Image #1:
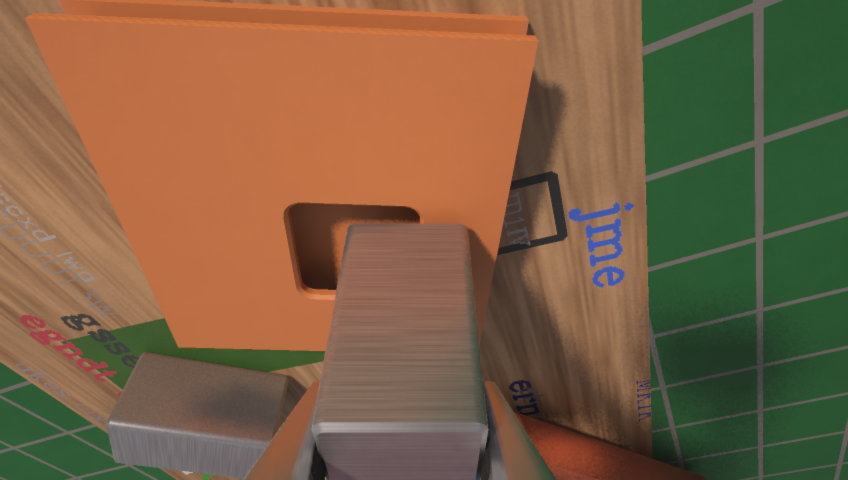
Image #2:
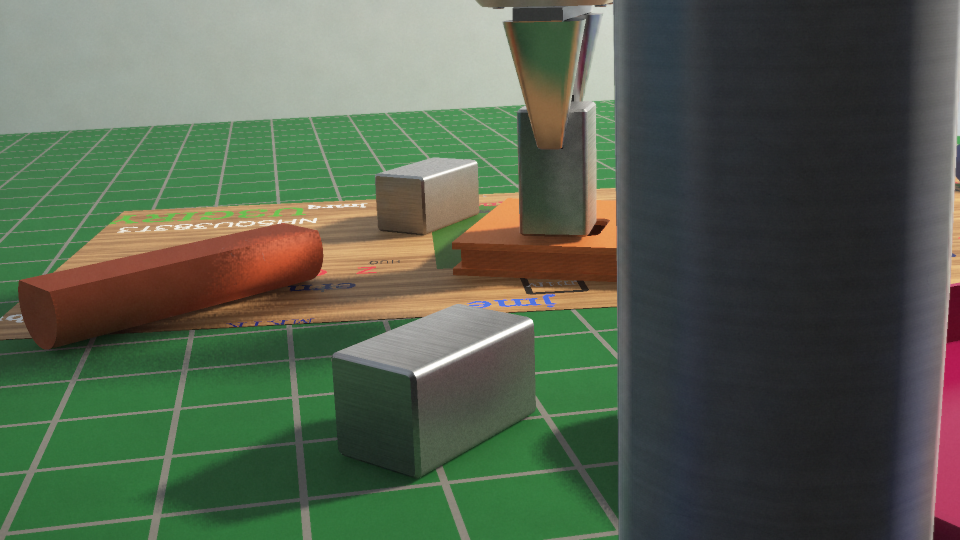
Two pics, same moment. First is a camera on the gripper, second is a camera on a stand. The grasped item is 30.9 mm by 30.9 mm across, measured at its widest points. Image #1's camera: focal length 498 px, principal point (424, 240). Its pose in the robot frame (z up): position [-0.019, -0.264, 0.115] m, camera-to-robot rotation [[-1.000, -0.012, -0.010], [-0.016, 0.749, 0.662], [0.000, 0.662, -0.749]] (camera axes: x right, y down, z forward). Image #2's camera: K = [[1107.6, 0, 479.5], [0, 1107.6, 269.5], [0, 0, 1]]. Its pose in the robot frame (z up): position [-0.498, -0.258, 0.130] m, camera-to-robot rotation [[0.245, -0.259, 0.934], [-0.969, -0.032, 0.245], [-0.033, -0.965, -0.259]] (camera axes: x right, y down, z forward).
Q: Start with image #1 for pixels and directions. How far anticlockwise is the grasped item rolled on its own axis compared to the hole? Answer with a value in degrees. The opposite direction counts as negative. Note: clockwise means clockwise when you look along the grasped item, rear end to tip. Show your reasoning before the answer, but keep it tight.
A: Across its tip, its midline runs from (356, 264) to (460, 264)
Matched to the hole, that would run from (356, 262) to (460, 265)
So it's rolled about 3° anticlockwise
=> +3
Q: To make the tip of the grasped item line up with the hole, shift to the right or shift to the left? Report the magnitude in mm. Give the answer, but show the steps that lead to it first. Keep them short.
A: Tip at (408, 264), hole at (356, 256)
Gap along the axis ≈ 1.8 mm
Pushed straight in, it lands at (408, 259)
Its miss has a component of 52.6 px to the right
Scale that way ≈ 3.63 px/mm
Offset = 52.6 / 3.63 = 14.5 mm
=> 14.5 mm left
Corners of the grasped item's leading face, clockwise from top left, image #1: (351, 224), (463, 224), (458, 299), (361, 299)
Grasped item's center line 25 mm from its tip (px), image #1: (406, 338)
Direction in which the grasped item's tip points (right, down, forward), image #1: [0.00, -0.66, 0.75]
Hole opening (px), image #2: (566, 226)
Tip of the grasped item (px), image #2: (558, 229)
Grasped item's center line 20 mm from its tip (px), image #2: (558, 185)
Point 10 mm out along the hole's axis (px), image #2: (566, 204)
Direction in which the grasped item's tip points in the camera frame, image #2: [0.03, 0.97, 0.26]
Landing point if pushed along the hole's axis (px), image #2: (559, 233)
